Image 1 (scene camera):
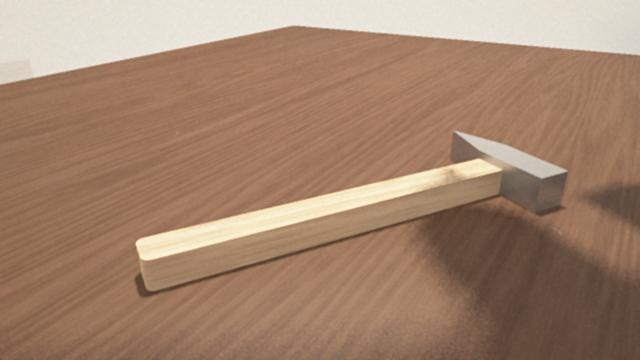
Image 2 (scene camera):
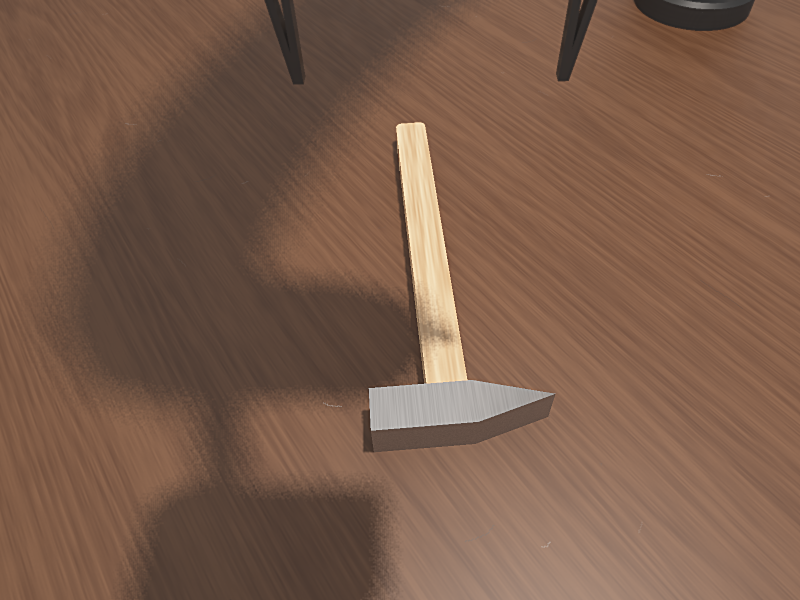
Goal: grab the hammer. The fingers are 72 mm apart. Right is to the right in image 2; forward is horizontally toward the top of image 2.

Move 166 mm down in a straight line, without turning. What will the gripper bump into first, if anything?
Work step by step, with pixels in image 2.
Path of the gripper's tip: (429, 78) to (427, 384)
Height above the table: 153 mm to -13 mm
After 154 mm, a finger hits the table at (347, 373).
Answer: The table
